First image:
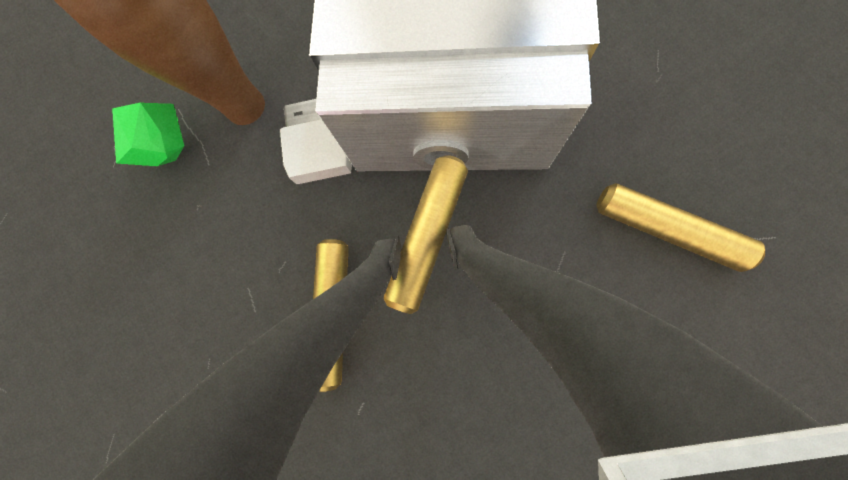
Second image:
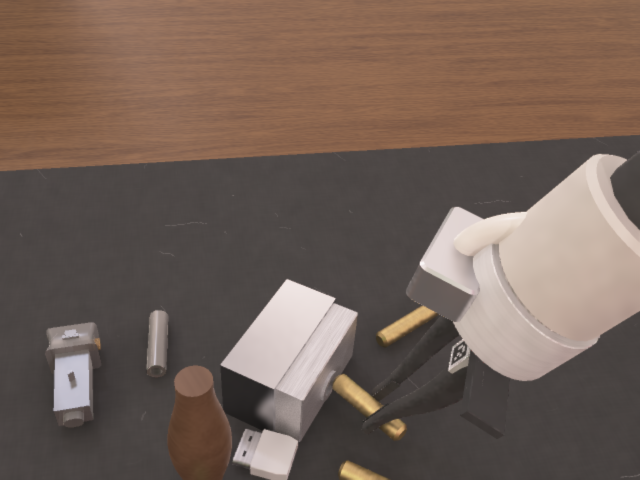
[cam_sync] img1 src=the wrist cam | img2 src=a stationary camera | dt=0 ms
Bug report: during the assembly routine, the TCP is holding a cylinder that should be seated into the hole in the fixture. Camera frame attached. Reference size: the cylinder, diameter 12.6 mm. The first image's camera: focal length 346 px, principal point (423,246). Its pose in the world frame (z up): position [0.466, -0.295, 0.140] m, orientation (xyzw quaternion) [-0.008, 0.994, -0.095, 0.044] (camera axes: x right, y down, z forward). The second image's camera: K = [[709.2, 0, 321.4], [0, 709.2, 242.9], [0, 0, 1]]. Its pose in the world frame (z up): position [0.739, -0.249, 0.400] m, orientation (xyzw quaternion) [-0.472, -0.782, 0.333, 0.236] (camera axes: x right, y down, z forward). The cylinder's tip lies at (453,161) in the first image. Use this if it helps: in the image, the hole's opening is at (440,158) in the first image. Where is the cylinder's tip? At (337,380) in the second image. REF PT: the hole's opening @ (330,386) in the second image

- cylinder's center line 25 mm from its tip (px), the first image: (430,224)
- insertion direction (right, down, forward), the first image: [0.02, -0.98, 0.19]
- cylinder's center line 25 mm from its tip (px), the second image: (364,403)
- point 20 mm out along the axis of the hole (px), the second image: (357,398)
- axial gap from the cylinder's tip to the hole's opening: 2.4 mm
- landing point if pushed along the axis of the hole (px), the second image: (333,378)
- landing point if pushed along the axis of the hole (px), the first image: (453,155)
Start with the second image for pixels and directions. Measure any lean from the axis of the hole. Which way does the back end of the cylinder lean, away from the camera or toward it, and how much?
Toward the camera, 11 degrees.
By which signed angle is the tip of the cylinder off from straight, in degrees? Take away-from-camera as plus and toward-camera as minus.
+11°
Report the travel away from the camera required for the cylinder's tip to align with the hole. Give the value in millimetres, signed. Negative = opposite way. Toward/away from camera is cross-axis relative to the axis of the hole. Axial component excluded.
-0.5
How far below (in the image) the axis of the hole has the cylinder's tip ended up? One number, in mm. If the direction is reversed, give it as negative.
-5.5
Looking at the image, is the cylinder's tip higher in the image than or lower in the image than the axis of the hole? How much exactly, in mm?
5.5 mm higher
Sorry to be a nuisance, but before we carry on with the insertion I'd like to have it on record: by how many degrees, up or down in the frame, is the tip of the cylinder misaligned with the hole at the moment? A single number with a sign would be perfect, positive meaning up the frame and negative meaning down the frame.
+15°
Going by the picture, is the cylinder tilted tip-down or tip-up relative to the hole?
tip-up
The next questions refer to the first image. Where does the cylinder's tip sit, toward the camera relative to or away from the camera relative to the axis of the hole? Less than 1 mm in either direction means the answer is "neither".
toward
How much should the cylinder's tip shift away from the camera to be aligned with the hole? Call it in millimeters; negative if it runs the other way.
2.9
